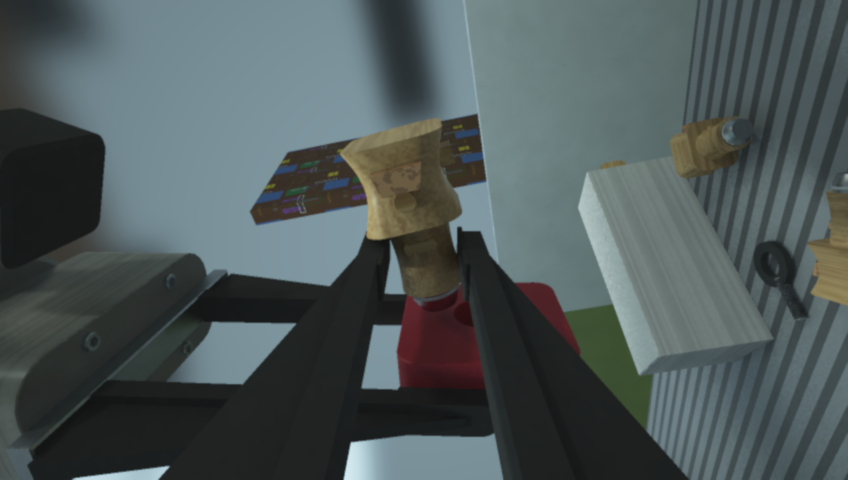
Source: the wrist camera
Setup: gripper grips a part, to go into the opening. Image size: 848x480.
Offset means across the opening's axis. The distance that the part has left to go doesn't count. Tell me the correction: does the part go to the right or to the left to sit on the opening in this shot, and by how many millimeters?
To the right, 11.6 millimeters
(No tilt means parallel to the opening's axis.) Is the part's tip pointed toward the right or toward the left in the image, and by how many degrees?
Toward the right, 11°
